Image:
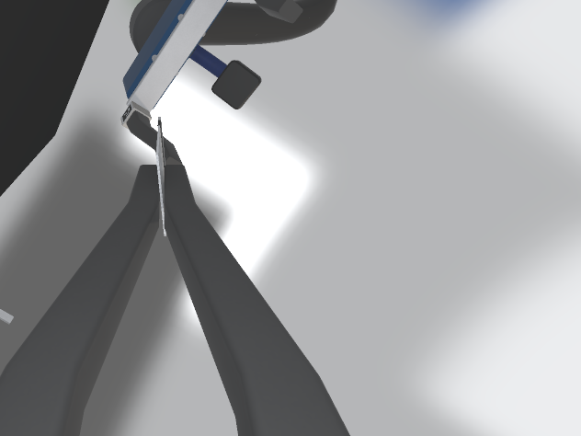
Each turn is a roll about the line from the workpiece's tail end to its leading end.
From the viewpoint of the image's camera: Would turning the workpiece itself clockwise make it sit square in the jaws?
Yes
